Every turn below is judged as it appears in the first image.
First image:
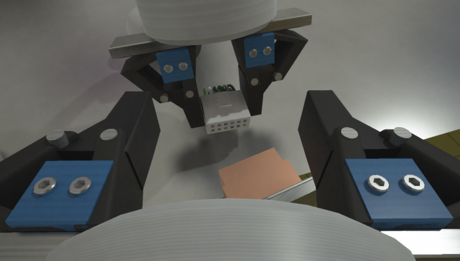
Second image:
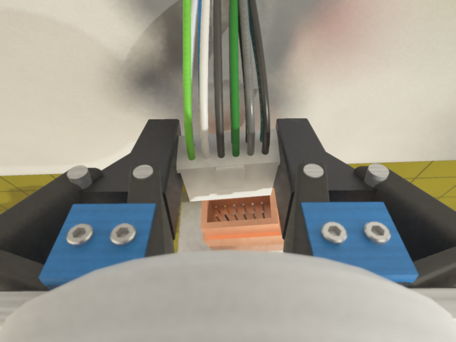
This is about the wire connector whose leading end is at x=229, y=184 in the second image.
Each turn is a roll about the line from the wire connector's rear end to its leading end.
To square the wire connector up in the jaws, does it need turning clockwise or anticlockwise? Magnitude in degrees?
4.2° anticlockwise

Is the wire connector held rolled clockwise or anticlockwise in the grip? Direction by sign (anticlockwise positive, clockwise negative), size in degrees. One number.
-4.2
